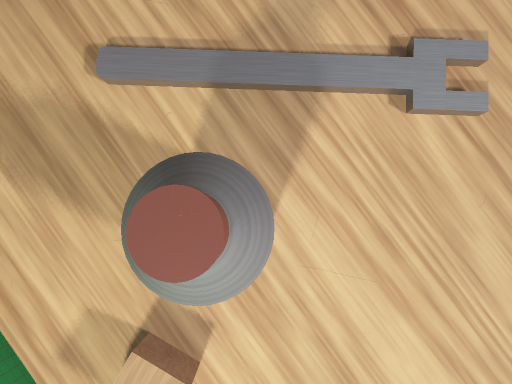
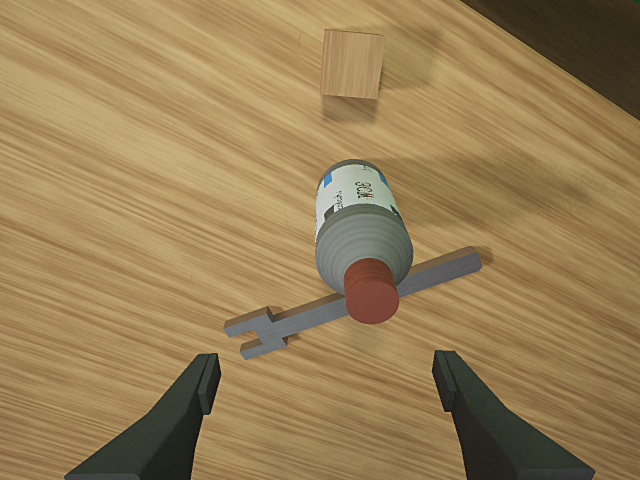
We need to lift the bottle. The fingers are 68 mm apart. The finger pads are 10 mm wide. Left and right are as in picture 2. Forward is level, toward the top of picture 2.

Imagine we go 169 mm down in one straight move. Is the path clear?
No.
